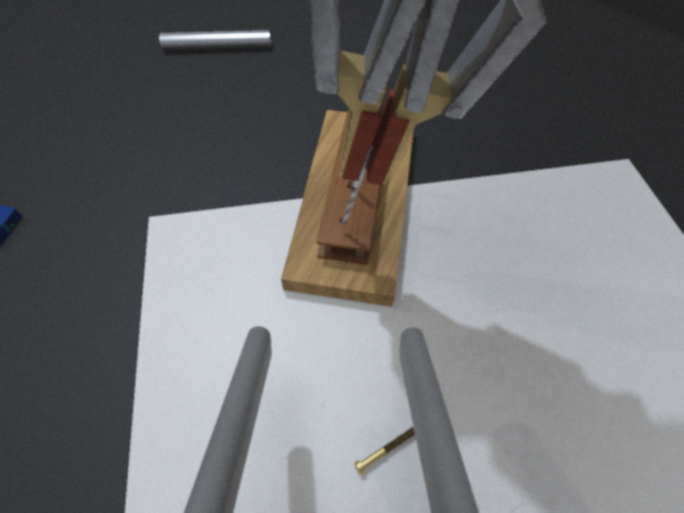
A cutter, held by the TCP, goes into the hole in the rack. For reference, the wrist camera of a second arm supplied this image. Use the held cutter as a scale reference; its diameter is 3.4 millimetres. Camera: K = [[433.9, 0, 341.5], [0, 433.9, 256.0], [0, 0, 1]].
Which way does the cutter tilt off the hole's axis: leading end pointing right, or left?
left

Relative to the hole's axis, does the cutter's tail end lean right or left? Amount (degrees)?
right, 11°

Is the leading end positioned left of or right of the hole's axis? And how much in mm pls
right, 0.2 mm

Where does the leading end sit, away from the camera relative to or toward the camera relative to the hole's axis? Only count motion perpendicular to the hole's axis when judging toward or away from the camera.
toward
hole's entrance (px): [343, 220]
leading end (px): [343, 222]
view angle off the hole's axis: 37°
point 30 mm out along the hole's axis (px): [344, 183]
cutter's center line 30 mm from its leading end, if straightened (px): [344, 183]
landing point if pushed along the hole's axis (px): [343, 230]
